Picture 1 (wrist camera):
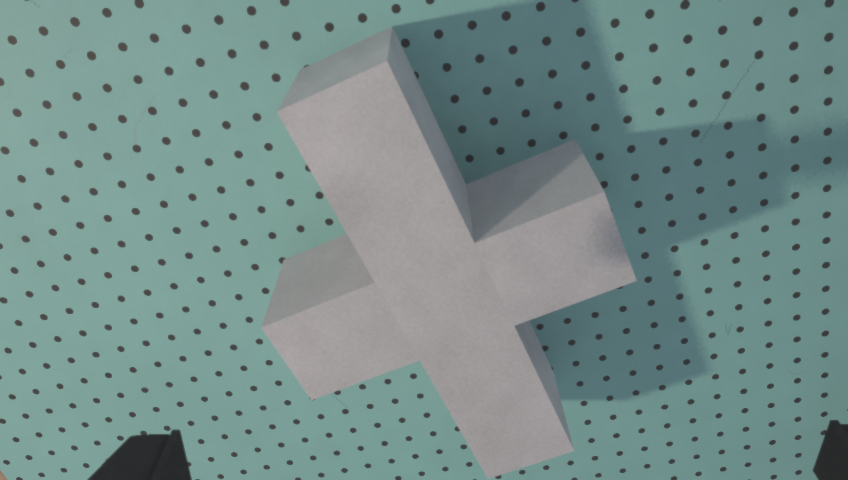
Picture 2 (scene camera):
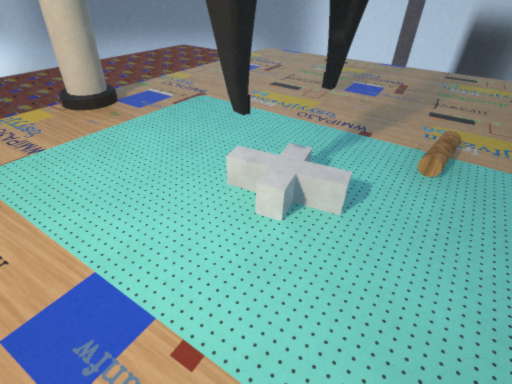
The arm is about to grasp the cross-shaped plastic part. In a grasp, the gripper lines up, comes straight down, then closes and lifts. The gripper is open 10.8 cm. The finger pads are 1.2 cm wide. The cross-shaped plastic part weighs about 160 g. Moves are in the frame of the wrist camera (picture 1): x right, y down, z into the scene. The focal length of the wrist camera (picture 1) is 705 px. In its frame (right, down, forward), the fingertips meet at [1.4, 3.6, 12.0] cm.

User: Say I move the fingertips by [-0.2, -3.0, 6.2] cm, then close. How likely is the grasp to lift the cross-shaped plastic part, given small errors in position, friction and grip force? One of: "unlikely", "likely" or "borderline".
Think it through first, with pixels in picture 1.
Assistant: Open fingertips: [260, 265] and [677, 259]
Their height above the table: 2.5 cm
Way in: clear.
The fingers overlap it by 0.9 cm from their tips.
Width at the pads: 7.0 cm
Once gripped, the pads press on it about 15° from head-on.
Weight: about 160 g
Center of mass: [443, 269], 1.1 cm horizontally from the middle of where it's gripped
The pads can hold that.
Answer: likely
